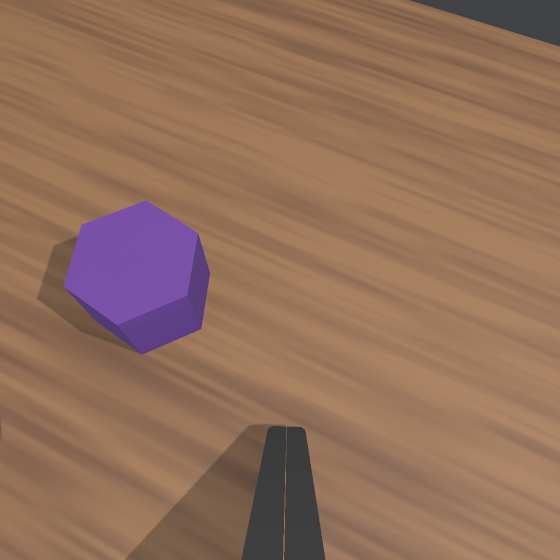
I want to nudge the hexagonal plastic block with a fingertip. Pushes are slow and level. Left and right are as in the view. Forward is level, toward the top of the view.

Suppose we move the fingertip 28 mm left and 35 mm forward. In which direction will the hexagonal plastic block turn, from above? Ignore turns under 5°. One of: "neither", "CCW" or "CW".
CCW

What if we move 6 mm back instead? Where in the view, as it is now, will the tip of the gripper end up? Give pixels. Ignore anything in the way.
[286, 454]
